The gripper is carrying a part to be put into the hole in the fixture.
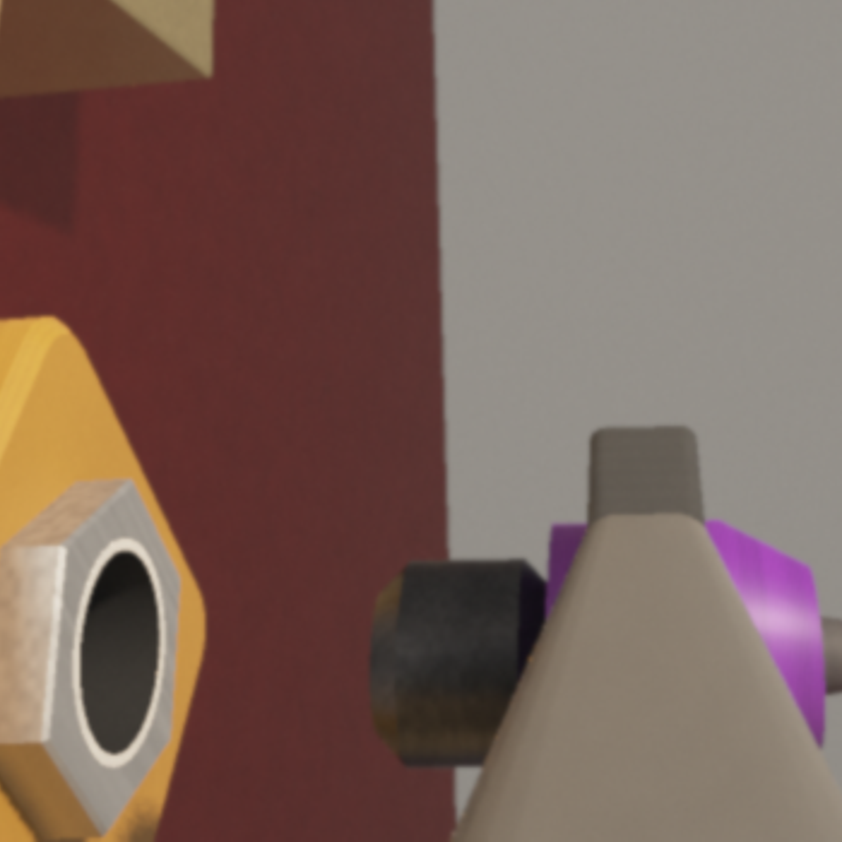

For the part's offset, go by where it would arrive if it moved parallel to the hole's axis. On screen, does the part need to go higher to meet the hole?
Yes
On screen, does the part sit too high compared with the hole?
No
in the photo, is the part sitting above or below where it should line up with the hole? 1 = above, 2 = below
2
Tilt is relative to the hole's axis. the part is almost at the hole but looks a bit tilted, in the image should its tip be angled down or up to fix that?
its tip should be angled down.
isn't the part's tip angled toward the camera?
yes
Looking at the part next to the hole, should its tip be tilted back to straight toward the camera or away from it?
Its tip should be tilted back away from the camera.
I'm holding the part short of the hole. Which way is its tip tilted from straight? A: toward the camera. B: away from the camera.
A
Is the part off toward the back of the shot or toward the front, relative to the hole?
Toward the front
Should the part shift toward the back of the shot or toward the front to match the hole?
Toward the back
